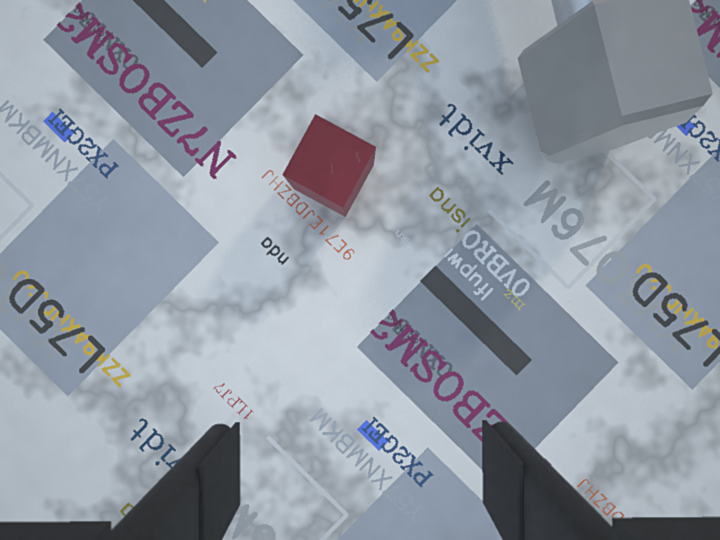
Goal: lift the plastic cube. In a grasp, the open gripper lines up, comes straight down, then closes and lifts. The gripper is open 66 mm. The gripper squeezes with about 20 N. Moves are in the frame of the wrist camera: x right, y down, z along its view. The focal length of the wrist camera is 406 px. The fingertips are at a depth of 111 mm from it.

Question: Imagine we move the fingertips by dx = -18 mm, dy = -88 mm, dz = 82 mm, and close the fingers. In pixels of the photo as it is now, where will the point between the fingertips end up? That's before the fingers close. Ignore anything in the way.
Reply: (322, 194)

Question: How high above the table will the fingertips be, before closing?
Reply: 20 mm

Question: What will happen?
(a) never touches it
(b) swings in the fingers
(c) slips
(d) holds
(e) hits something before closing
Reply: d
